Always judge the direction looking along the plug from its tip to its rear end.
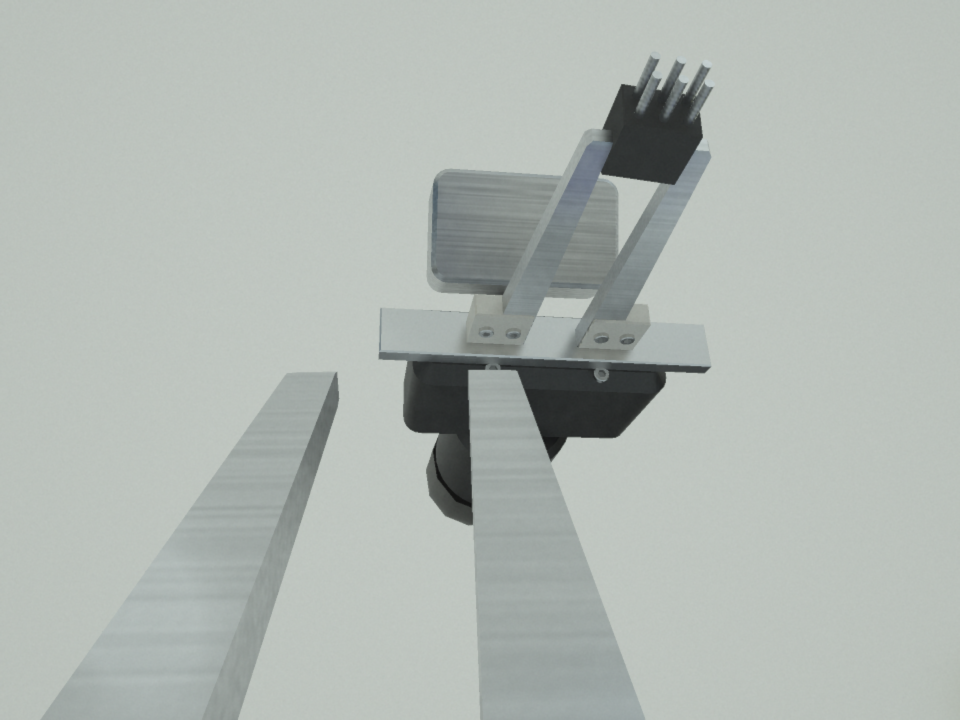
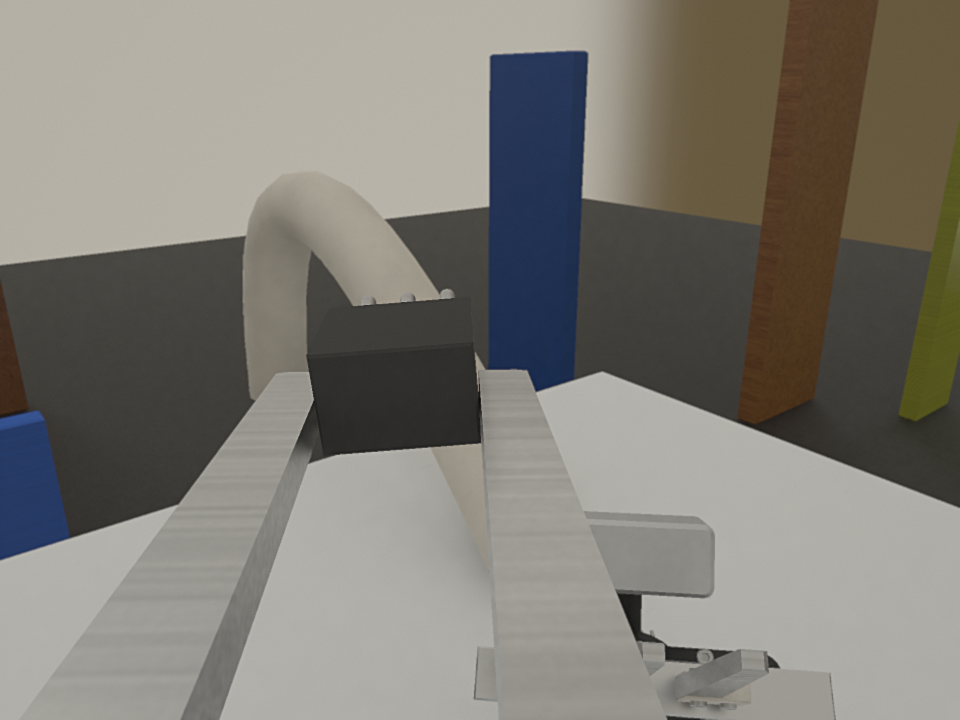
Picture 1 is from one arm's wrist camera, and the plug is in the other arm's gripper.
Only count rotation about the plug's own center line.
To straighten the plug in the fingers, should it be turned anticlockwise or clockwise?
anticlockwise
